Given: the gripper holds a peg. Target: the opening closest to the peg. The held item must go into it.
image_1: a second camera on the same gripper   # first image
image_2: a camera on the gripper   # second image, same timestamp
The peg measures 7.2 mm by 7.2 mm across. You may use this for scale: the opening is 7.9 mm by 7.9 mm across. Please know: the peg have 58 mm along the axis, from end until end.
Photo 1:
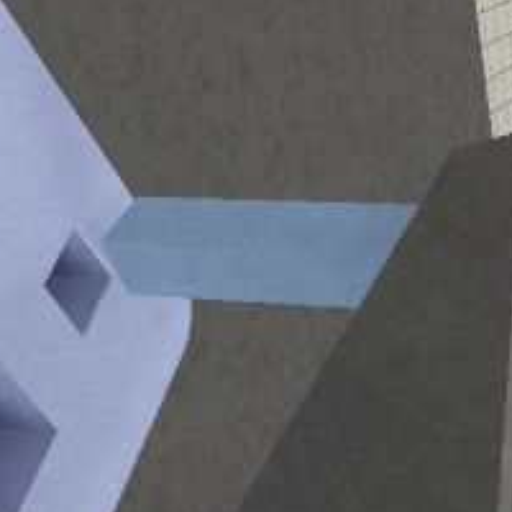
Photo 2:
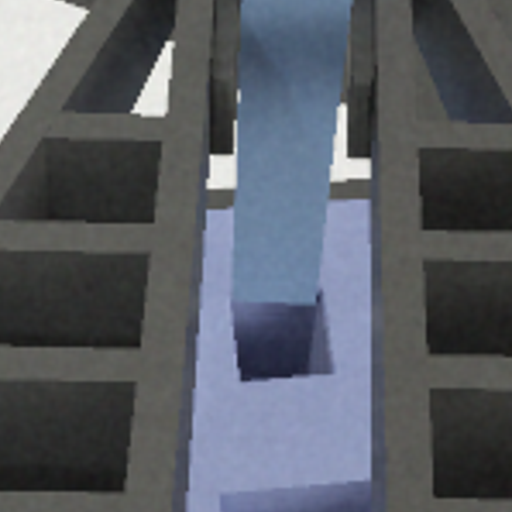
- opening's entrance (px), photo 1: (79, 280)
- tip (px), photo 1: (130, 245)
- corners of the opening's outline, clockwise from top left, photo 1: (76, 225), (112, 275), (83, 334), (45, 285)
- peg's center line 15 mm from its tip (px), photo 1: (249, 250)
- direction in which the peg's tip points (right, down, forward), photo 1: [-0.90, -0.03, 0.42]
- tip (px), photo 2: (275, 264)
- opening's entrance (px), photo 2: (280, 334)
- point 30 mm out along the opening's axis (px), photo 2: (308, 143)
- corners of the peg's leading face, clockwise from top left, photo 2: (235, 224), (318, 228), (315, 306), (230, 302)
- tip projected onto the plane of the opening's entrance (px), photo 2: (271, 289)
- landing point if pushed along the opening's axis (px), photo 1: (95, 246)

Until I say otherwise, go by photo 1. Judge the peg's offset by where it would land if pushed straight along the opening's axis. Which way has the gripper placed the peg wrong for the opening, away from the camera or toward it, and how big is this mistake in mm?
Away from the camera, 3 mm.

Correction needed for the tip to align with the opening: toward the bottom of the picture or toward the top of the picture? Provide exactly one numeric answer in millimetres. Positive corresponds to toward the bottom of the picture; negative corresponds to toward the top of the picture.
3

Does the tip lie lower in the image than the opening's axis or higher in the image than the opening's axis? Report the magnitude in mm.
higher, 3 mm

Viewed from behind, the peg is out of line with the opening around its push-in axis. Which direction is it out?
Clockwise

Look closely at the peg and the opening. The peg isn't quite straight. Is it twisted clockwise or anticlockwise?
clockwise

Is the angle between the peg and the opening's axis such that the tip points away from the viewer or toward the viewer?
away

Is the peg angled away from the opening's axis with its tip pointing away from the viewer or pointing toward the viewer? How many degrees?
away, 7°

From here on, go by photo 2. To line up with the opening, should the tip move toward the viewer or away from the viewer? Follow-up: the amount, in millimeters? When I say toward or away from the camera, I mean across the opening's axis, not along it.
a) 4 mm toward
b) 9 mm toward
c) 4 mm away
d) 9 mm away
a

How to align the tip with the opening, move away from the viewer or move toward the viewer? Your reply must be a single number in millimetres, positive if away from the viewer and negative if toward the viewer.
-4
